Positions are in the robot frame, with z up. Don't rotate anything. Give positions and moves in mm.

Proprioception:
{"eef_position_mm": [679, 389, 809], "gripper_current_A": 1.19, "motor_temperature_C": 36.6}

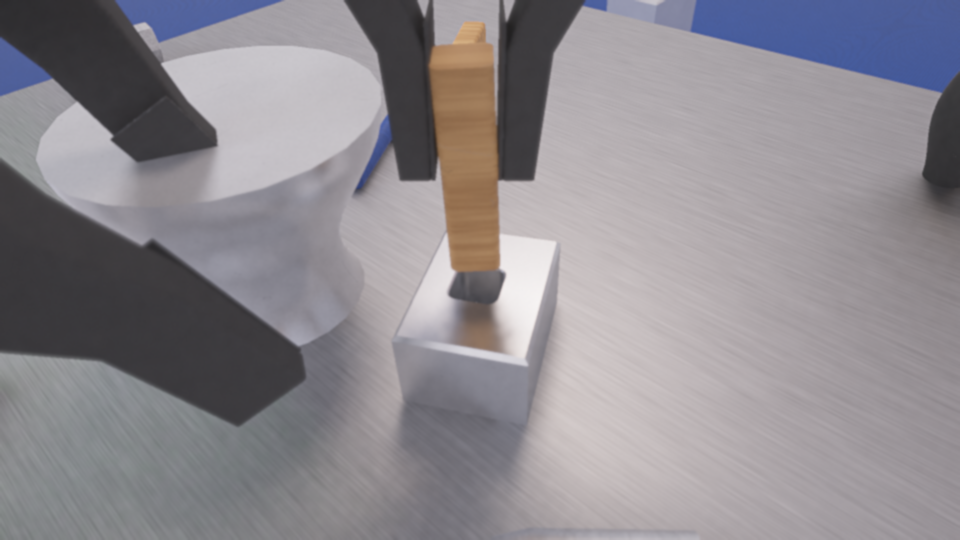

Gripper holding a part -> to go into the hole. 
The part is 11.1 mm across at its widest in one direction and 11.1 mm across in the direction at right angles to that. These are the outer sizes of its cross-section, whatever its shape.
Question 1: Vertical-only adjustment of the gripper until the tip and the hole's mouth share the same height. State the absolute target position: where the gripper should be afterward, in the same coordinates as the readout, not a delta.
[679, 389, 800]
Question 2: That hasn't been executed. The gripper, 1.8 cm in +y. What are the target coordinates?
[679, 407, 809]
